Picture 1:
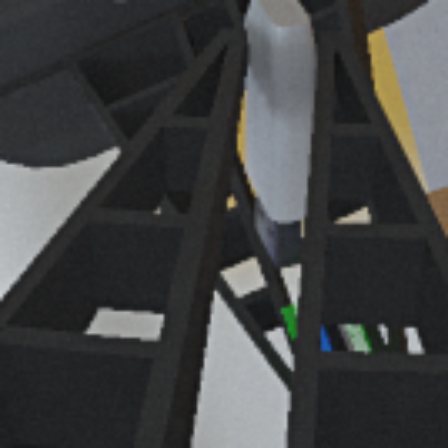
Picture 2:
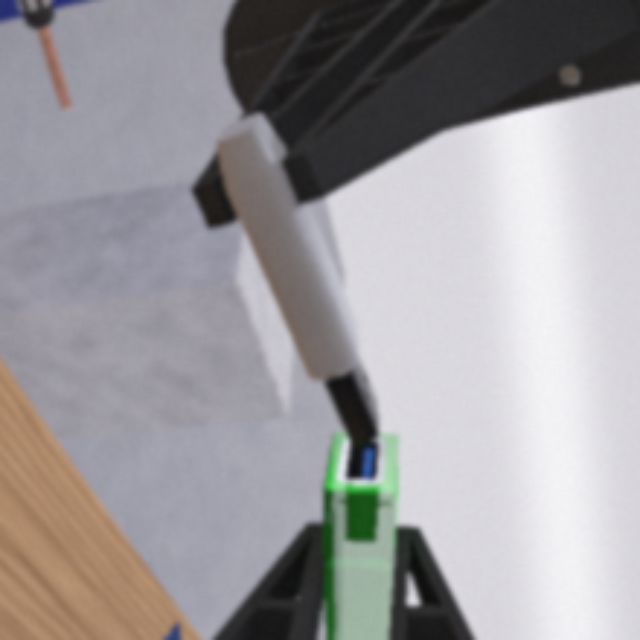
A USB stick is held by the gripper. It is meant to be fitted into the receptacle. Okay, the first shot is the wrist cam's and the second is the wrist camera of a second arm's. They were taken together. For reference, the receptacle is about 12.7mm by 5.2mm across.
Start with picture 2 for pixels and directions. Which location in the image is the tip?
(365, 423)
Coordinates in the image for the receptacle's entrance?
(362, 460)
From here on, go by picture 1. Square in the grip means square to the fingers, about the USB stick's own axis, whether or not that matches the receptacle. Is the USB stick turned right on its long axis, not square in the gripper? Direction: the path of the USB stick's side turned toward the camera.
Yes
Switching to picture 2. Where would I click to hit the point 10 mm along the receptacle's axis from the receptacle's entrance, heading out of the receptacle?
(363, 406)
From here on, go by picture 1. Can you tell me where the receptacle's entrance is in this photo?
(325, 332)
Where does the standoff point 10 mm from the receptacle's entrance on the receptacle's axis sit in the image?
(306, 298)
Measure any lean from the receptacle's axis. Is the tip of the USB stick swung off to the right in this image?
No.
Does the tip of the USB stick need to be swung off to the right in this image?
Yes.
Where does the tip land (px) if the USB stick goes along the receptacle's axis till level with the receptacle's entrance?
(302, 291)
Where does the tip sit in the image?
(278, 245)
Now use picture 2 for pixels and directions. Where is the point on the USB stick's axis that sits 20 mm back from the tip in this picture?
(315, 305)
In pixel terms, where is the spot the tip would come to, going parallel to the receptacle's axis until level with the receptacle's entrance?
(364, 497)
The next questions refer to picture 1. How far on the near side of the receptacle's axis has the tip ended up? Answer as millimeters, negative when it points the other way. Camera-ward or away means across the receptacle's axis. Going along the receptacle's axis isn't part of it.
-11.2
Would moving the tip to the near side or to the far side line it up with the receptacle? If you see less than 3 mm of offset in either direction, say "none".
Near side
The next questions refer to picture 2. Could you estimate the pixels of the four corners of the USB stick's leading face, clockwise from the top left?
(351, 409), (378, 400), (380, 437), (351, 447)
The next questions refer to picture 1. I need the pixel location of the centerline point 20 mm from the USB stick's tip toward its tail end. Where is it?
(279, 152)
